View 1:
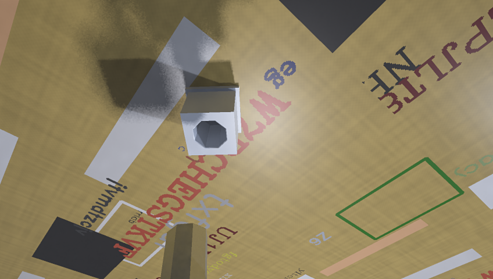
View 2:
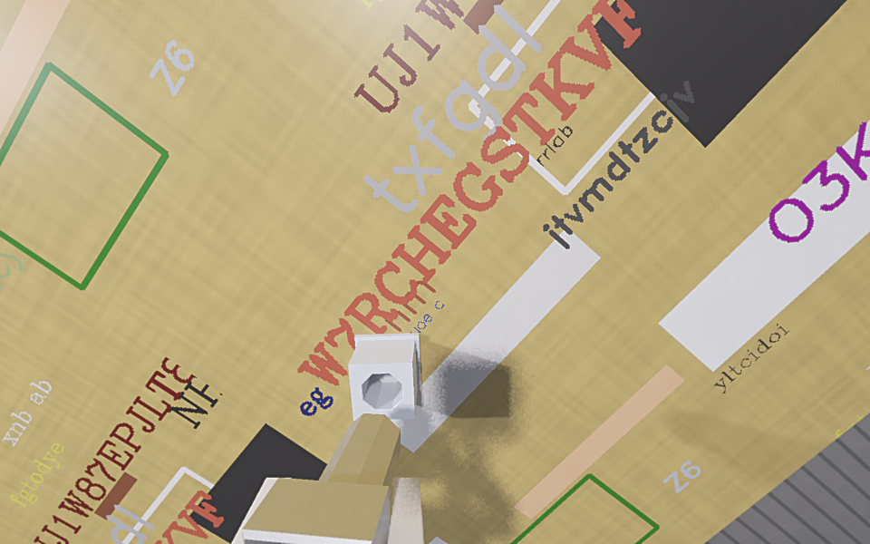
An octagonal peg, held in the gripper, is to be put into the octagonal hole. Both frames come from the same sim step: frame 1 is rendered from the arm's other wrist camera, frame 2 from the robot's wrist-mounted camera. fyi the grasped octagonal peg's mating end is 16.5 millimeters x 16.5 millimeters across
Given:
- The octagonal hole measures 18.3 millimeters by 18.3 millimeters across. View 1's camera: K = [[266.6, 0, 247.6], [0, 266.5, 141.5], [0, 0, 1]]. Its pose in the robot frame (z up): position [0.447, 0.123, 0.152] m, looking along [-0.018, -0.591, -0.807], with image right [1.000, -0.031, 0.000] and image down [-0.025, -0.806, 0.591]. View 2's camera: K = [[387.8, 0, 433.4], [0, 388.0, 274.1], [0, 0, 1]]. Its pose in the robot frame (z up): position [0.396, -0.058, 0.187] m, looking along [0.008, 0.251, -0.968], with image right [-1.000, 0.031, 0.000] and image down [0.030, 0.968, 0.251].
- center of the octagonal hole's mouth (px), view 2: [382, 392]

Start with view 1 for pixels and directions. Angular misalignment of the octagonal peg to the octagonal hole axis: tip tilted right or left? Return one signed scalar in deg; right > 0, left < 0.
-7

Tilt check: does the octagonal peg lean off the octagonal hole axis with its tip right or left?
left
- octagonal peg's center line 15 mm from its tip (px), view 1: [185, 267]
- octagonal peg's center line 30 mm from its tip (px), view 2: [344, 510]
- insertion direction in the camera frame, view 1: [0.00, -0.59, 0.81]
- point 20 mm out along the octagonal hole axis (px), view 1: [205, 157]

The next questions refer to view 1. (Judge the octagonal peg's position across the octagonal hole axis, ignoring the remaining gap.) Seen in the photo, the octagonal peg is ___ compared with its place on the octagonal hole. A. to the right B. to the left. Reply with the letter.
B

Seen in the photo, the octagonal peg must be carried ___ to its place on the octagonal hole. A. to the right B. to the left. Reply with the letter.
A
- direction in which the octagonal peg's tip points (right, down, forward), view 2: [0.10, -0.18, 0.98]
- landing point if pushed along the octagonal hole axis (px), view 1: [203, 157]
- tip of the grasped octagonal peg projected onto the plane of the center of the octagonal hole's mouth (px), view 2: [392, 359]
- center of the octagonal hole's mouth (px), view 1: [210, 134]

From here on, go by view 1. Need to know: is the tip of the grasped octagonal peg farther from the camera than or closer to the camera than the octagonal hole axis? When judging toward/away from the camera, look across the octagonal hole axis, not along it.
farther
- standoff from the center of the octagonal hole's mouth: 0.0525 m
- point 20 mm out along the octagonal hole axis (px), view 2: [375, 418]

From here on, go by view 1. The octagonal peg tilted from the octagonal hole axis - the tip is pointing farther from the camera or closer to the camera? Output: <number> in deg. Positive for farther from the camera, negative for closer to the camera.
-2
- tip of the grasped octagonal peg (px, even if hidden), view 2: [375, 436]
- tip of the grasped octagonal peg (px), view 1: [187, 233]
